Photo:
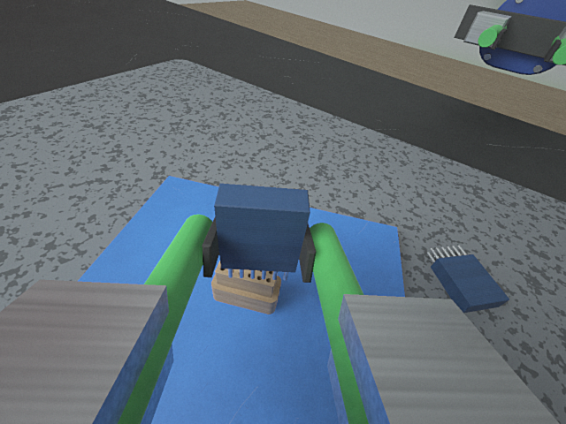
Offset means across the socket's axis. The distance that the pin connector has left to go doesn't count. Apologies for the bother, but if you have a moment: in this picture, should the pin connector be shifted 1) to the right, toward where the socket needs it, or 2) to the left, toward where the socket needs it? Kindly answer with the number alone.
2
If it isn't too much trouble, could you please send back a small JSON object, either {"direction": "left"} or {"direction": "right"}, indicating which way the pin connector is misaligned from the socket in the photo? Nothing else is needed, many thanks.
{"direction": "right"}
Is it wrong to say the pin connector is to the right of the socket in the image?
No
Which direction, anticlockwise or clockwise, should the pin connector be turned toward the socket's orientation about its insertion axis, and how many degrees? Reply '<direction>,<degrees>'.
clockwise,13
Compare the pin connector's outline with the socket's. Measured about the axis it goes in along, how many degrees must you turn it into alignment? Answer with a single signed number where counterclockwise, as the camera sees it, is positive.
-13 degrees
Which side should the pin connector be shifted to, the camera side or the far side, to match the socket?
The far side, 7.3 mm.
